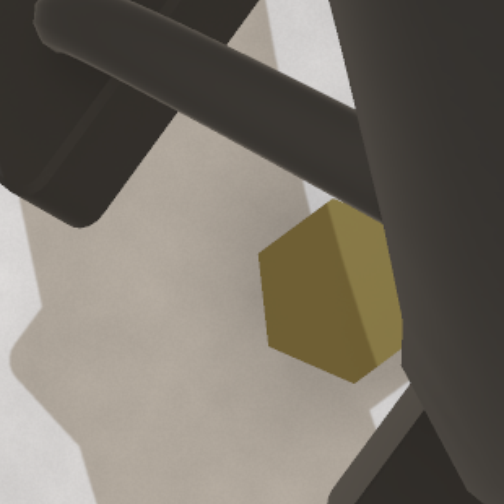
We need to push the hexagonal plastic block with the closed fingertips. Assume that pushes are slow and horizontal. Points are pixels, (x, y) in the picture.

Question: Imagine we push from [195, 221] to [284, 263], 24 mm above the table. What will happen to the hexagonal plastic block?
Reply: It slides along with almost no turn.
